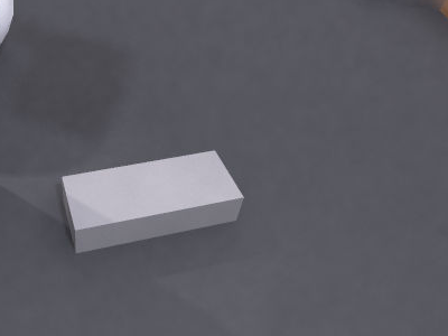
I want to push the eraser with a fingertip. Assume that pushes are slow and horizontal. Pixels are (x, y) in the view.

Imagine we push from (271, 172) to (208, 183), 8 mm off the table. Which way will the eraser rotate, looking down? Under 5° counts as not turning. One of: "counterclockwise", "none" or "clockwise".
none
